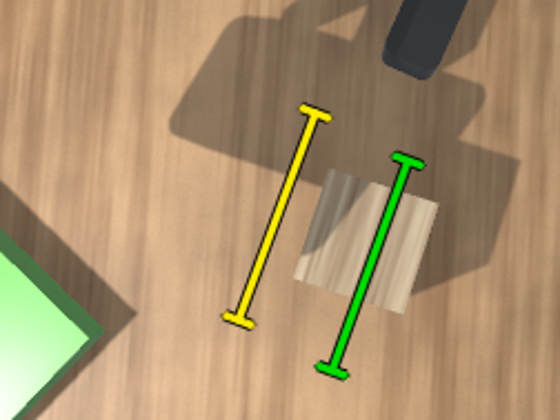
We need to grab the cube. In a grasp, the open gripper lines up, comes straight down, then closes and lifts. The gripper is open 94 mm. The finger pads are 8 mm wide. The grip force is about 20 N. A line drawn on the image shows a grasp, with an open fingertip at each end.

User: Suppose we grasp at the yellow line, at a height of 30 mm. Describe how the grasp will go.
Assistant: The fingers miss it, and close on air.
